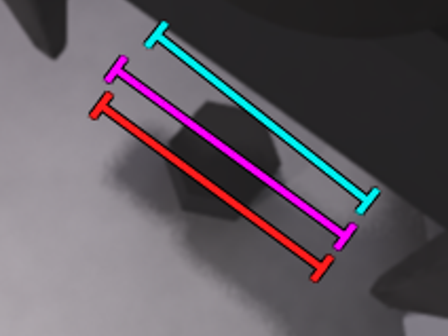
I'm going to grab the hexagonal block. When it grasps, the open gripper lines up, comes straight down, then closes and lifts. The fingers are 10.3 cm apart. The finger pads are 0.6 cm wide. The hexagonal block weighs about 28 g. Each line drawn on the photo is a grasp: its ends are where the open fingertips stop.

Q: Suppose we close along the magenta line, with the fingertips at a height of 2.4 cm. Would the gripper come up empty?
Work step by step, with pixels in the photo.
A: Open fingertips: (115, 69) and (345, 236)
Way in: clear.
The fingers overlap it by 0.4 cm from their tips.
Width at the pads: 3.5 cm
Once gripped, the pads press on it about 5° from head-on.
Weight: about 28 g
Center of mass: (221, 162), 0.2 cm horizontally from the middle of where it's gripped
The pads can hold that.
Answer: No.
